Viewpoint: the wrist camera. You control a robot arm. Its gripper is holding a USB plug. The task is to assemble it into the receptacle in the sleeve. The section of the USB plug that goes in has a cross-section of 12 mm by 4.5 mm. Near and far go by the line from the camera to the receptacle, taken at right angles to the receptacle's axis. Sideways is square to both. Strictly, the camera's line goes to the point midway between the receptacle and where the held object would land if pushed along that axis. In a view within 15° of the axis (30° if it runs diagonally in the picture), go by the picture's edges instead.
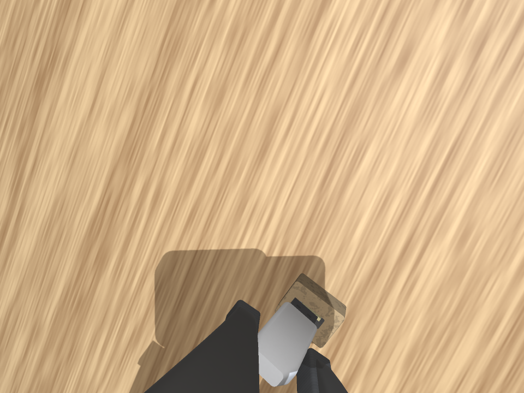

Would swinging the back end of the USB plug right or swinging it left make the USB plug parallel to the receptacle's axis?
Right

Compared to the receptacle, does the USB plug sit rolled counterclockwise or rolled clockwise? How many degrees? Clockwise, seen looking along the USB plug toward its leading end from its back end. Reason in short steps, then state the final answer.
Across its leading end, its midline runs from (292, 301) to (314, 321)
Matched to the receptacle, that would run from (291, 301) to (315, 320)
So it's rolled about 2° clockwise
Final answer: 2° clockwise

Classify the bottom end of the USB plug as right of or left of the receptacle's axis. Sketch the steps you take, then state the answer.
Leading end at (303, 310), receptacle at (308, 315)
Gap along the axis ≈ 0.5 mm
Pushed straight in, it lands at (303, 310)
Its miss has a component of 6.6 px left
Scale that way ≈ 2.51 px/mm
Offset = 6.6 / 2.51 = 2.6 mm
Final answer: Left

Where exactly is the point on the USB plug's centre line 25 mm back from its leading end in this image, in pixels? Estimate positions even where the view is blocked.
(289, 332)

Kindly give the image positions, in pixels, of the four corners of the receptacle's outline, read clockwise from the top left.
(299, 300), (325, 320), (317, 329), (292, 309)

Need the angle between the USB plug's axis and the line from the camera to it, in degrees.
21

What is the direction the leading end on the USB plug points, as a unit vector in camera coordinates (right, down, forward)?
[0.30, -0.03, 0.95]

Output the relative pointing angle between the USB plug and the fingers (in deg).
17

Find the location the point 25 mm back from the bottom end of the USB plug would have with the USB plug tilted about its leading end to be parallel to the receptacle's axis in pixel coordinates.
(292, 335)

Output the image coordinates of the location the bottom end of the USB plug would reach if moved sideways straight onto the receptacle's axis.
(308, 315)
